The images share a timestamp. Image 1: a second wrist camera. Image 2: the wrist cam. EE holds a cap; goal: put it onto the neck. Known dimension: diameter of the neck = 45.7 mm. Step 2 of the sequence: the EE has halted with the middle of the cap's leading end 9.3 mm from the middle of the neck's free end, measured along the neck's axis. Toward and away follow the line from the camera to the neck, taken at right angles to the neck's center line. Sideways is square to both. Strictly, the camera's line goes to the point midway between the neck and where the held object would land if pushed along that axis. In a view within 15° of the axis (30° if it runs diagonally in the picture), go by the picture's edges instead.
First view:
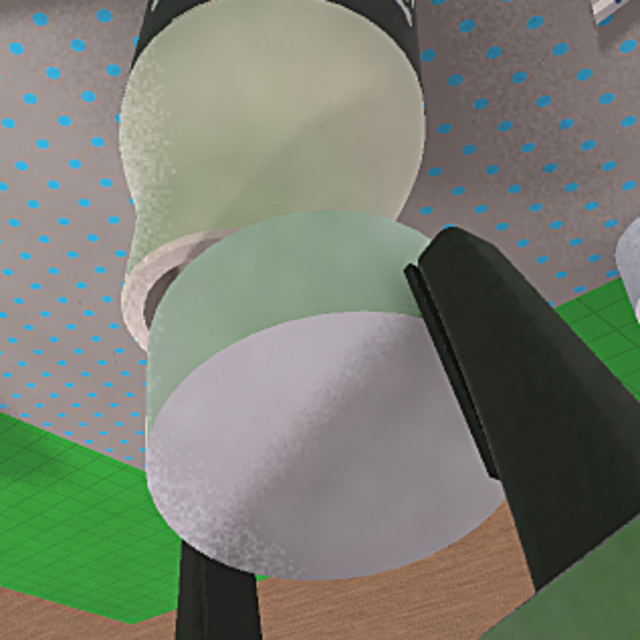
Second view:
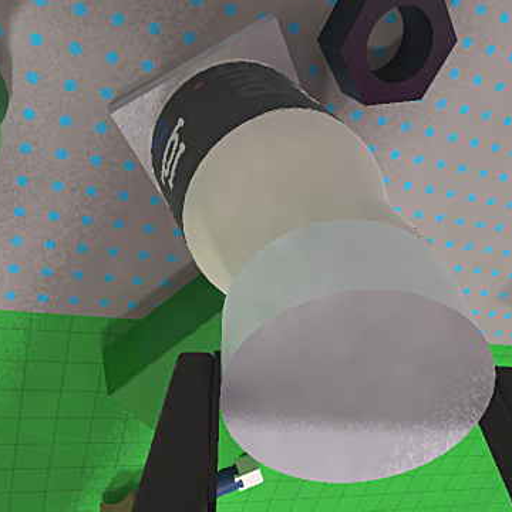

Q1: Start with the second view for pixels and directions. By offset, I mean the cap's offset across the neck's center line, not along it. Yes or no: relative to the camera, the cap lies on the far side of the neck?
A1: No

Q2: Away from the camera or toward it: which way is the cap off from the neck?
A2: toward

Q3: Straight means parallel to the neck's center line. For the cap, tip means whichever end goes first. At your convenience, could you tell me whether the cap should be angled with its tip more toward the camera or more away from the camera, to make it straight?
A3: Toward
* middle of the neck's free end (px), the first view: (252, 324)
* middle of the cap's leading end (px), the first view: (310, 351)
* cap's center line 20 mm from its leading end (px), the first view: (331, 445)
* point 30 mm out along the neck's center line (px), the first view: (238, 486)
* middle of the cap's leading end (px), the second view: (338, 320)
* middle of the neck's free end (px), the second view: (357, 306)
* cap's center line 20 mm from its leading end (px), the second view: (352, 386)
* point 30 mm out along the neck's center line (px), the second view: (425, 394)
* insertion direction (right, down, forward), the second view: [-0.32, -0.57, 0.75]
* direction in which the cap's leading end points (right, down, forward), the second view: [-0.01, -0.59, 0.81]
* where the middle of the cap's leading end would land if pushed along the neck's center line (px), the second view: (320, 295)
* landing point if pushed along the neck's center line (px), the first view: (312, 304)
